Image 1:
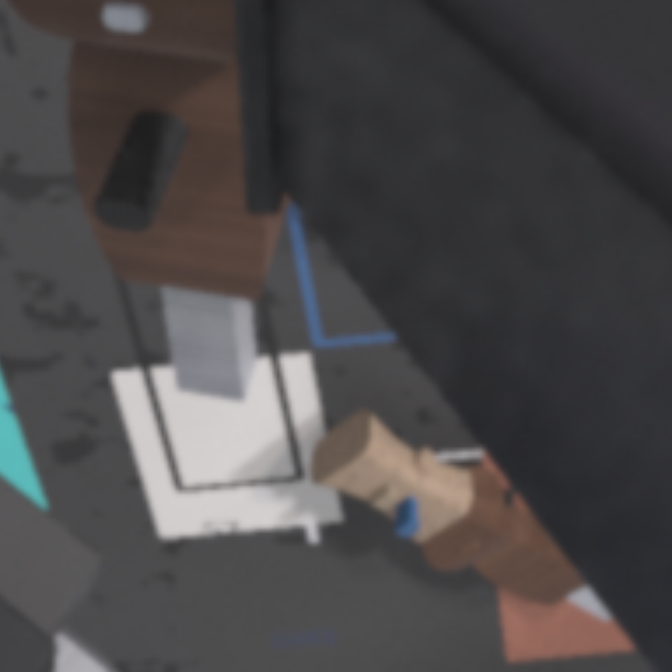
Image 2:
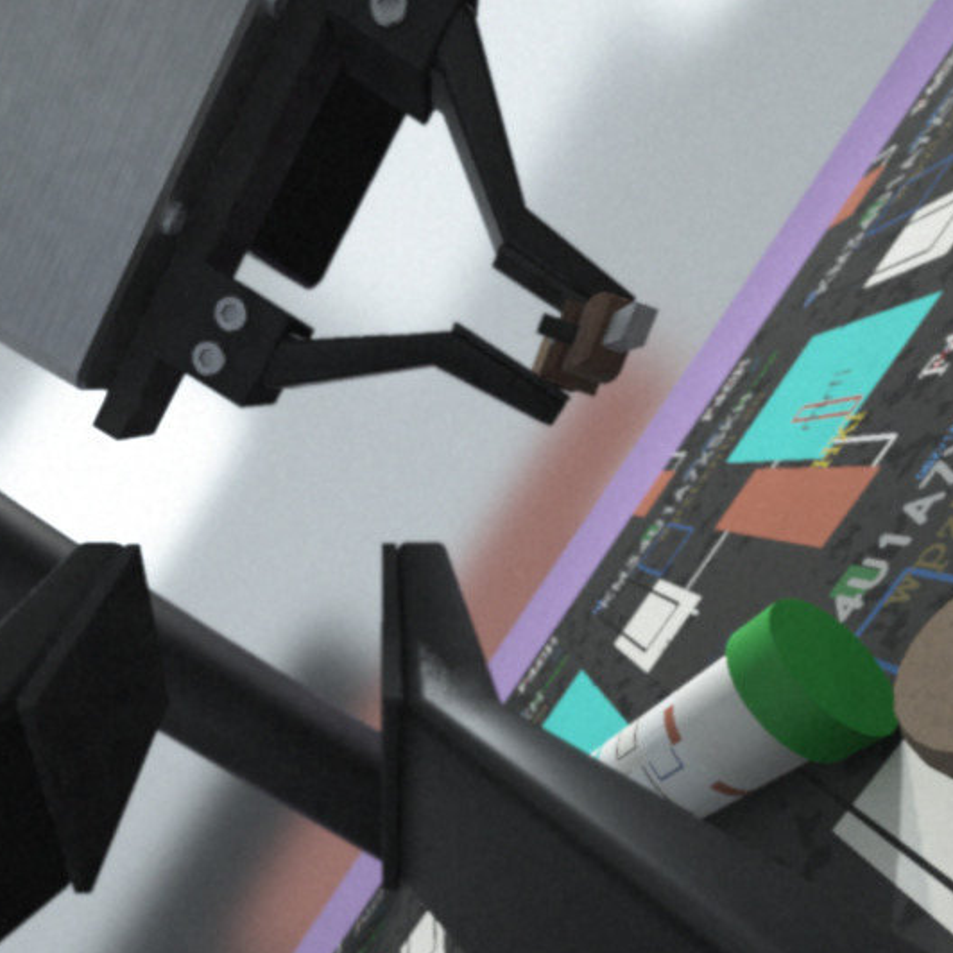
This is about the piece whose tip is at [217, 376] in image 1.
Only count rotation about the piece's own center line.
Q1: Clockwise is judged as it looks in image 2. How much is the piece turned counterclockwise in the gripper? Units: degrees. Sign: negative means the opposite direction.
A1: +13
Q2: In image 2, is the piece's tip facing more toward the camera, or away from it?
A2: toward
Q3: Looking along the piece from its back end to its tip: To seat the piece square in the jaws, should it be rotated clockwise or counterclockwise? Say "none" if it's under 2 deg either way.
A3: counterclockwise
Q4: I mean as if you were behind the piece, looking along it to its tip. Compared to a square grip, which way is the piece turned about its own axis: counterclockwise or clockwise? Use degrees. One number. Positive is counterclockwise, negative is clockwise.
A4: -13
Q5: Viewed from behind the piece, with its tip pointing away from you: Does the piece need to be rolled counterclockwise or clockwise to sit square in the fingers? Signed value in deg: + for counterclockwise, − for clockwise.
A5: +13
